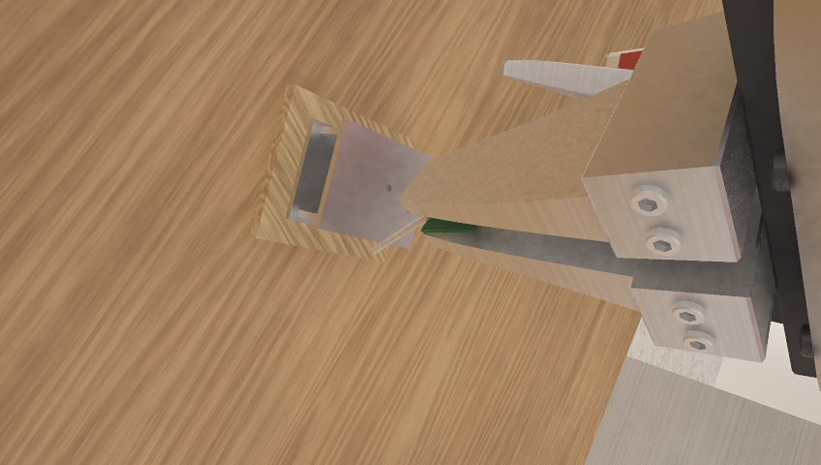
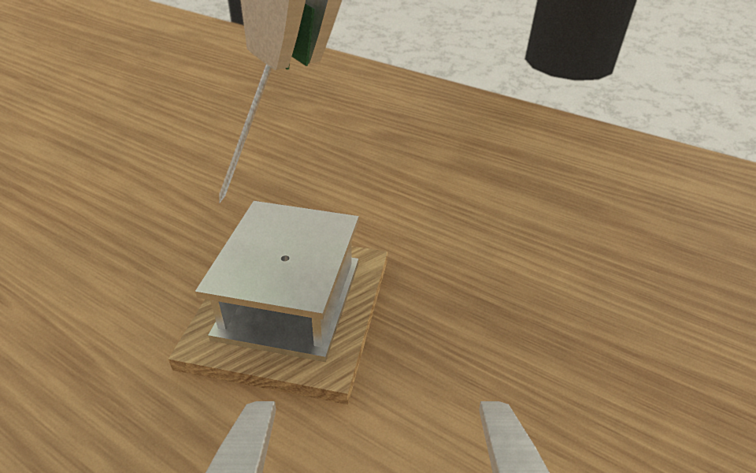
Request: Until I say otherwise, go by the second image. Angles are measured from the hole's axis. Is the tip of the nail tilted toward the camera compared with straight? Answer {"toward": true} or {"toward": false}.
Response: {"toward": true}
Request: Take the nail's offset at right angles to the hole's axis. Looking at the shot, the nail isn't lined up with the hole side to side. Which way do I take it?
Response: Right
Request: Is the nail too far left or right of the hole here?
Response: left
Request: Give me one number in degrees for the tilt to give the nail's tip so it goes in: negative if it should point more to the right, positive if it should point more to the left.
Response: -28°
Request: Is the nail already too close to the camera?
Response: No
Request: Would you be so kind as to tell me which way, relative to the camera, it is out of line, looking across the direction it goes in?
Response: Away from the camera
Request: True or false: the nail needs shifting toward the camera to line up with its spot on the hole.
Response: True
